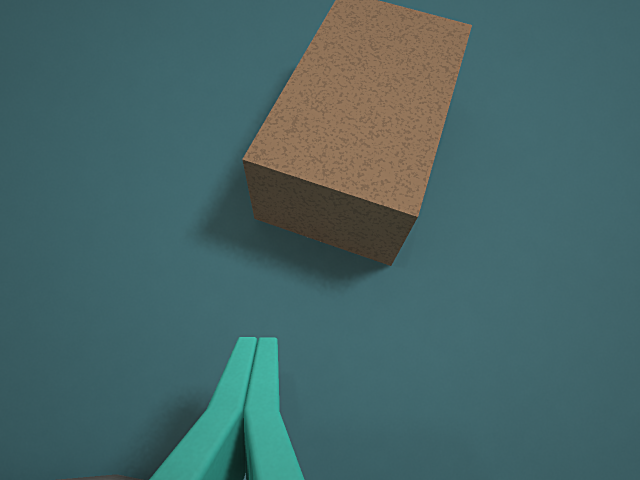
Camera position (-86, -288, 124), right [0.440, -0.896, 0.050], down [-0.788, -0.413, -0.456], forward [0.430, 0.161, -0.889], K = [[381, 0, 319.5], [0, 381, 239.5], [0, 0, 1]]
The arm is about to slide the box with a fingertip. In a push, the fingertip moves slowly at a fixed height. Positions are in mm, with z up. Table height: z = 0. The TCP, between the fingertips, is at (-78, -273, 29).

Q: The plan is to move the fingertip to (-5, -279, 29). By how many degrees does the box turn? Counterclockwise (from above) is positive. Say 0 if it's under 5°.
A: 13

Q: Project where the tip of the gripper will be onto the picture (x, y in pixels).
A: (390, 162)

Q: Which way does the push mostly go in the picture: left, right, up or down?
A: up

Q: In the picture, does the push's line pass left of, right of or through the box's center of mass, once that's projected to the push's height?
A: Right of it

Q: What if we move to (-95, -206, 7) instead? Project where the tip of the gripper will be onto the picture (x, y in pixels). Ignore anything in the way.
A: (37, 329)

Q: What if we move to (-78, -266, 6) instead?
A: (244, 370)

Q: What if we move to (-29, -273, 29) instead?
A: (344, 211)

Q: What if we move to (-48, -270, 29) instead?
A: (302, 260)
